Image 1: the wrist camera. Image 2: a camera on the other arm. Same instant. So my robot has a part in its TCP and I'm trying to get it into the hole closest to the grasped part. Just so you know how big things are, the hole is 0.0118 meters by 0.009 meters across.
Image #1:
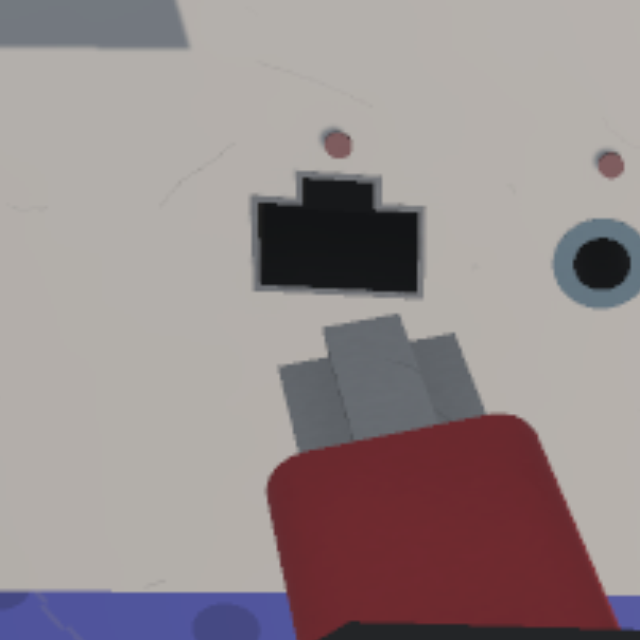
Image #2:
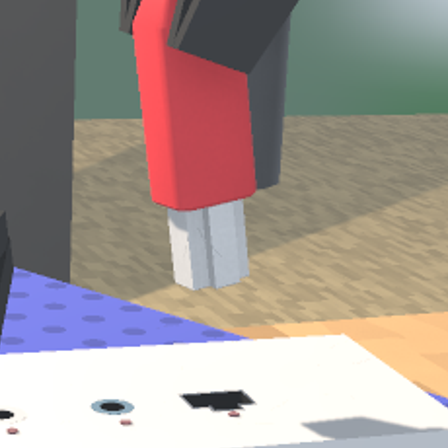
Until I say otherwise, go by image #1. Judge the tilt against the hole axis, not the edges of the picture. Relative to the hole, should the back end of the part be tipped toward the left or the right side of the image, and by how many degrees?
Toward the left side, 9 degrees
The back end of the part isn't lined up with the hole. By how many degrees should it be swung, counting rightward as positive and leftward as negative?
-9°
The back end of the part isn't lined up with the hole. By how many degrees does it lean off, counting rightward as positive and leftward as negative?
+9°
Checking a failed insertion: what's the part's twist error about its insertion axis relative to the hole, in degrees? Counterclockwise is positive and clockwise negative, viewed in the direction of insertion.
11°
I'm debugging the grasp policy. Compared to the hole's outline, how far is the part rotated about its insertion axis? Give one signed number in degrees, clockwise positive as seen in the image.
-11°
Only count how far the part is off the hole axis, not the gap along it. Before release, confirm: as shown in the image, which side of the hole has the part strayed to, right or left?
Right
